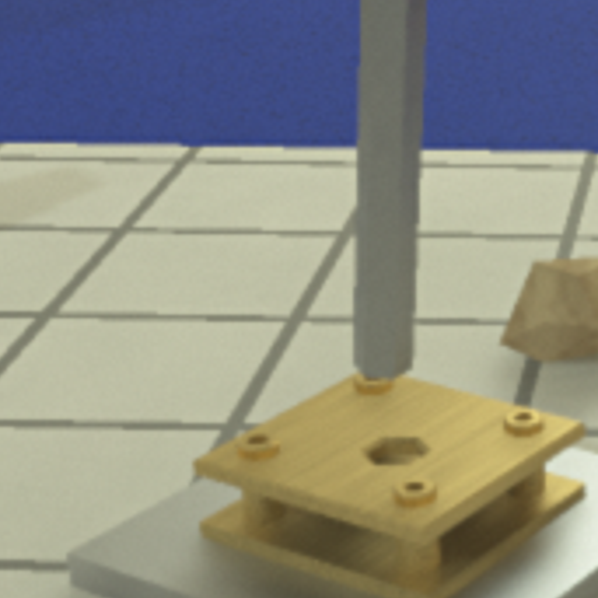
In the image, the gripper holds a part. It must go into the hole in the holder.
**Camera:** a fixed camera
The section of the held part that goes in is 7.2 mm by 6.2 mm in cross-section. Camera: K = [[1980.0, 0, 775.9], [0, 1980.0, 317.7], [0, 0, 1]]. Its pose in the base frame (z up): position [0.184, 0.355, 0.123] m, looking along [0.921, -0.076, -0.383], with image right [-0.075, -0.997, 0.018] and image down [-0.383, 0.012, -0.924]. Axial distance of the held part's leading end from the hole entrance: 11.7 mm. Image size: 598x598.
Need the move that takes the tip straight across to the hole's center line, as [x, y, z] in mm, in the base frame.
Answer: [1.9, -0.7, 0.0]
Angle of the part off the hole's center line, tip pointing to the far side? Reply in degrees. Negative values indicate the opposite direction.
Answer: 5
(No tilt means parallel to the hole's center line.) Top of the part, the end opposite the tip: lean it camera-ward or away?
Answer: Away
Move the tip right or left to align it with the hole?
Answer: right
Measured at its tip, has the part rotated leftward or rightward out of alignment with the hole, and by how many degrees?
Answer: Leftward, 5°
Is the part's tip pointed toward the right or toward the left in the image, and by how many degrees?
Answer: Toward the left, 5°
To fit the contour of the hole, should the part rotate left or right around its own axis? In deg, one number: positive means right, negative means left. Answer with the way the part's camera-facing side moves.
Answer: 0
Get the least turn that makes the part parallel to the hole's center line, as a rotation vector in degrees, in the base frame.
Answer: [-5, 4, 0]
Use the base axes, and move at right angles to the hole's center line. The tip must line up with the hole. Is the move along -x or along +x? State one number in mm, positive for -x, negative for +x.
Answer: -1.9
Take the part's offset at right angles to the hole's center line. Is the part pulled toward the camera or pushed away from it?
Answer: pulled
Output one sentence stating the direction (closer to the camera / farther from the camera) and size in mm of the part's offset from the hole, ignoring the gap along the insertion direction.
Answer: The part is 1.8 mm closer to the camera.
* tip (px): (382, 368)
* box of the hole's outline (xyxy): [366, 438, 425, 462]
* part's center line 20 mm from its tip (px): (387, 214)
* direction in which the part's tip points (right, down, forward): [-0.12, 0.89, 0.44]
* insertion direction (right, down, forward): [-0.02, 0.92, 0.38]
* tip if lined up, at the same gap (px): (390, 362)
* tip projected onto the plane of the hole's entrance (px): (388, 457)
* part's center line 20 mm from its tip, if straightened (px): (372, 209)
